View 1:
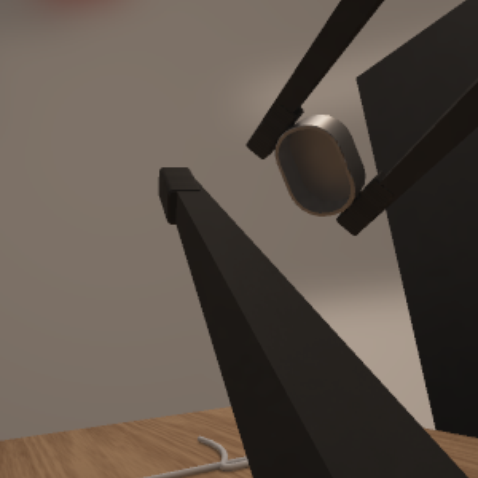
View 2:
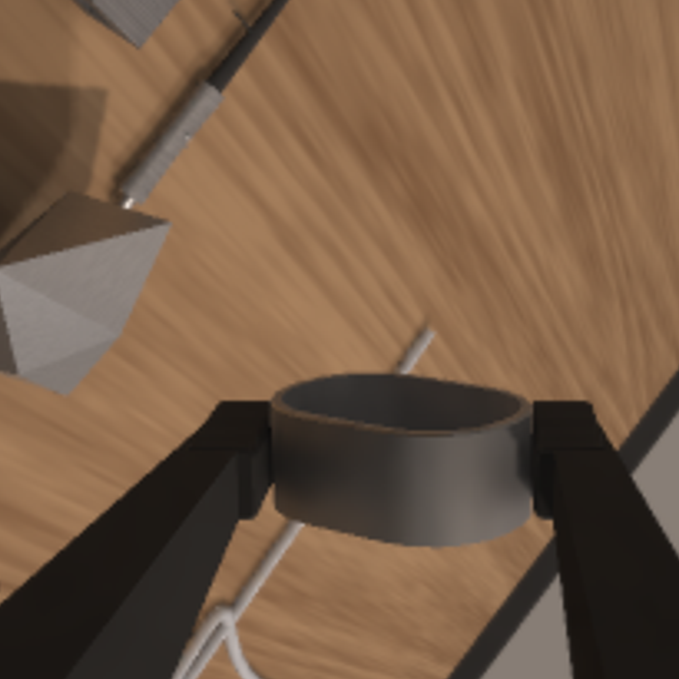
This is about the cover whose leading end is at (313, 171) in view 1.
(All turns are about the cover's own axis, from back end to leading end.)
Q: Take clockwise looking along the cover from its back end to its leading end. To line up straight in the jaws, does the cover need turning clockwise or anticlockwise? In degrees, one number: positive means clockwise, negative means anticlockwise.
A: 32

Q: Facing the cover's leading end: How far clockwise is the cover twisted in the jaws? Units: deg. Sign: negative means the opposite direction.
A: 32

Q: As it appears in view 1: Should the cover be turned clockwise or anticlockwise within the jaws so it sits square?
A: Anticlockwise
